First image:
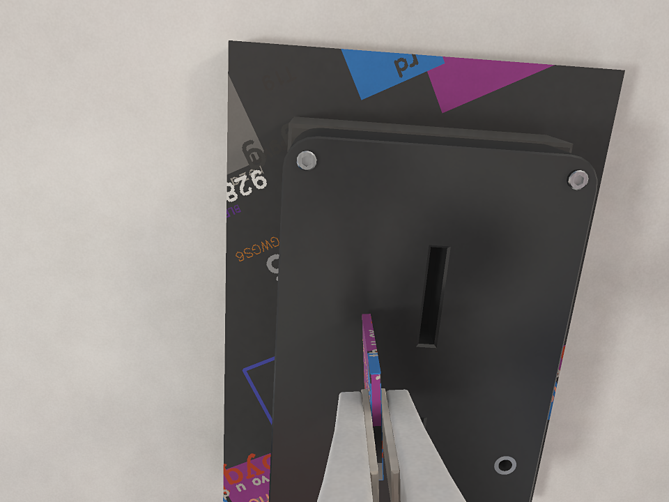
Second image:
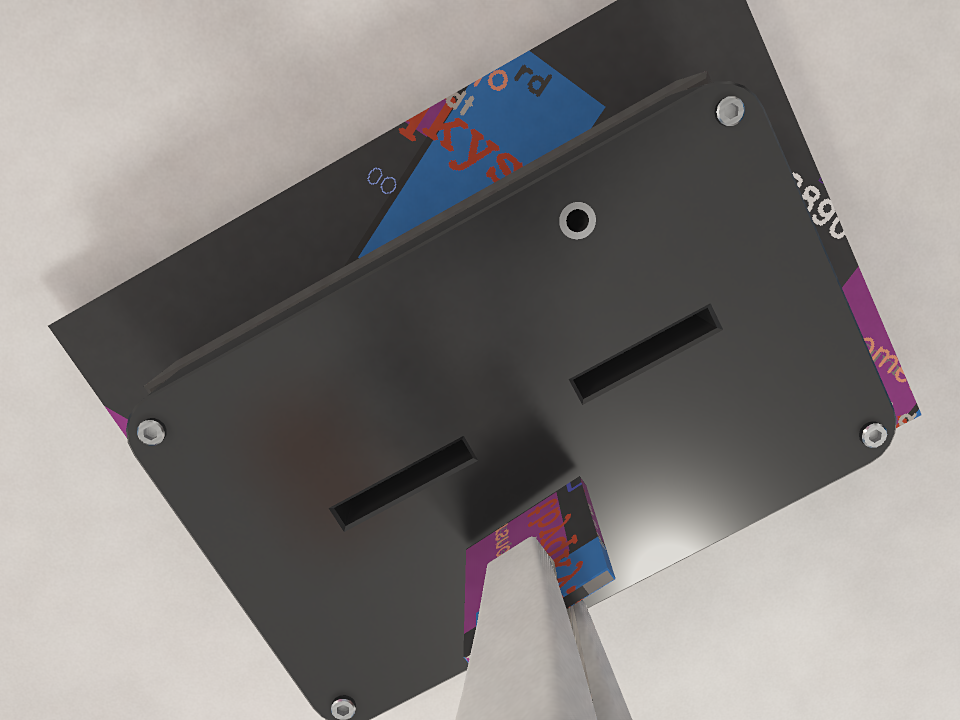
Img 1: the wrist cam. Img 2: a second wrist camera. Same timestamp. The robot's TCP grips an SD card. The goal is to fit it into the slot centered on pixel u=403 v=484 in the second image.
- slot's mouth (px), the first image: (432, 298)
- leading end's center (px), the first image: (367, 357)
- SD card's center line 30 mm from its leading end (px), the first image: (376, 423)
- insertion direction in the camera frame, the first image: [0.00, -0.31, 0.95]
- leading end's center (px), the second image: (525, 516)
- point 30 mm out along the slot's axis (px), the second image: (394, 566)
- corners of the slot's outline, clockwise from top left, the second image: (333, 509), (462, 440), (473, 459), (345, 527)
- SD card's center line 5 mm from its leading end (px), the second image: (527, 529)
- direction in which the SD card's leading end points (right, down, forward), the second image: [-0.01, -0.27, 0.96]
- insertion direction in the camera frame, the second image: [-0.05, -0.24, 0.97]
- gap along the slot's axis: 2.8 mm
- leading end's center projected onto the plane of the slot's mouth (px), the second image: (523, 510)
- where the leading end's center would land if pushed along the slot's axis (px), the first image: (366, 352)

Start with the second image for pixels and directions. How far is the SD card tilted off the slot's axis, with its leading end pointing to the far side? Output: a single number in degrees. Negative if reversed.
-1

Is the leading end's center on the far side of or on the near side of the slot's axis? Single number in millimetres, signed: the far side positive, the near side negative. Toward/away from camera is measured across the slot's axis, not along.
6.7

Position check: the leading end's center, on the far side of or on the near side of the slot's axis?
far side

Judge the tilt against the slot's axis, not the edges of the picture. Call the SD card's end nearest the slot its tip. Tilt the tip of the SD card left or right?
Left

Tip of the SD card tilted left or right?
Right

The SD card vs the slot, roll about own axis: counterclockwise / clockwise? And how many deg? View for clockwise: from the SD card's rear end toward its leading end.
counterclockwise, 6°

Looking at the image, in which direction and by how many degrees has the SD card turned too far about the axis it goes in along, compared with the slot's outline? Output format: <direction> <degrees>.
counterclockwise 6

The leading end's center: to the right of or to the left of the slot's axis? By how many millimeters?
right, 21.0 mm

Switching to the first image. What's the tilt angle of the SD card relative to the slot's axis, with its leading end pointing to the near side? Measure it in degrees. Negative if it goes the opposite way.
-3

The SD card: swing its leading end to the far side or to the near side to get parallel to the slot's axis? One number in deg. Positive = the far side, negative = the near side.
-3

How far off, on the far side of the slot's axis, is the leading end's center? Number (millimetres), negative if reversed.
10.6

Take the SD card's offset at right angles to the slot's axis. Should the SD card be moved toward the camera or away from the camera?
toward the camera
